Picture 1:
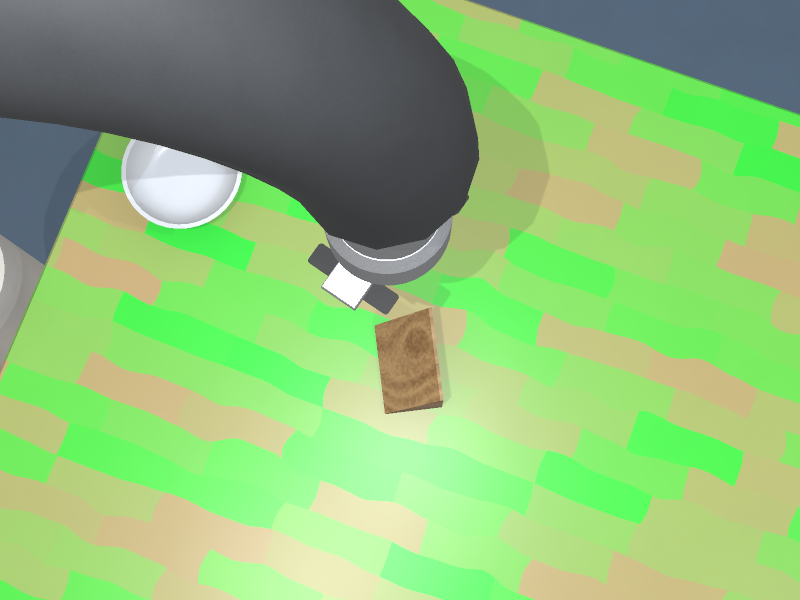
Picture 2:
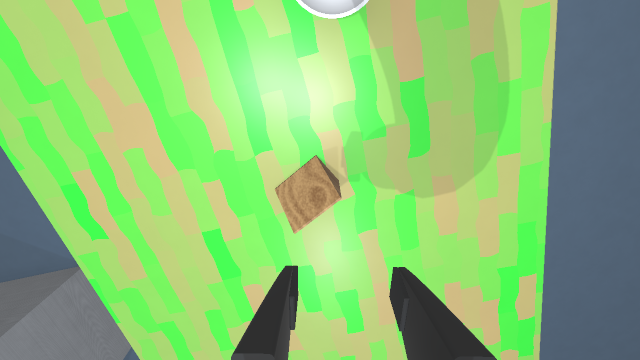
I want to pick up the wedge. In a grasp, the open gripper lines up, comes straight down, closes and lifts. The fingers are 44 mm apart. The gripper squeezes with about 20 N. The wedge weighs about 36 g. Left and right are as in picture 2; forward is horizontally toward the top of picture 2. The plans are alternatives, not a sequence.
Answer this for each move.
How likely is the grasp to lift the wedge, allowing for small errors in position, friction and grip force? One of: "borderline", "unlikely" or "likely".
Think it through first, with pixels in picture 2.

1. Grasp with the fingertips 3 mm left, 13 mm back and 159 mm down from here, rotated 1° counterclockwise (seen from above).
Open fingertips: (306, 181) and (350, 181)
Their height above the table: 28 mm
Way in: clear.
The fingers overlap it by 19 mm from their tips.
They meet a corner or a slope.
That's too steep for friction to hold.
Answer: unlikely

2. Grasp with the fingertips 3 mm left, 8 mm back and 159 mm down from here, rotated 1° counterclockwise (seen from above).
Open fingertips: (307, 177) and (351, 177)
Their height above the table: 28 mm
Way in: clear.
The fingers overlap it by 12 mm from their tips.
They meet a corner or a slope.
That's too steep for friction to hold.
Answer: unlikely
